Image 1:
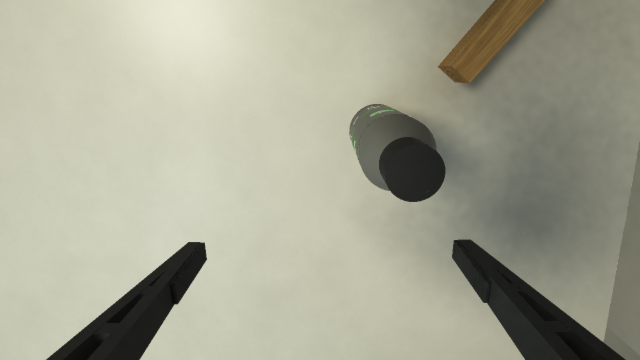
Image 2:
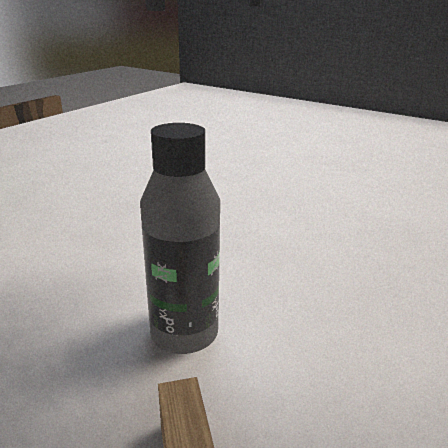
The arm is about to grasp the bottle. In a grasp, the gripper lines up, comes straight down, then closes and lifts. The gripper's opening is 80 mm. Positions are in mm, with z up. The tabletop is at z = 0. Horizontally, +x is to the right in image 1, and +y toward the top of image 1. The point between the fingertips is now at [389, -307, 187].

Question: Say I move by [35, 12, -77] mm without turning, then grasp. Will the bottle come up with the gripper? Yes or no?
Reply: Yes

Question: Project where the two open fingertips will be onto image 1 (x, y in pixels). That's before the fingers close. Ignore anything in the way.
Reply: [318, 159] and [470, 157]

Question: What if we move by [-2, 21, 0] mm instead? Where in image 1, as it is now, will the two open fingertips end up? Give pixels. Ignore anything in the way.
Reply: [193, 188] and [454, 185]

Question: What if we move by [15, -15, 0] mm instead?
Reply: [254, 290] and [492, 289]
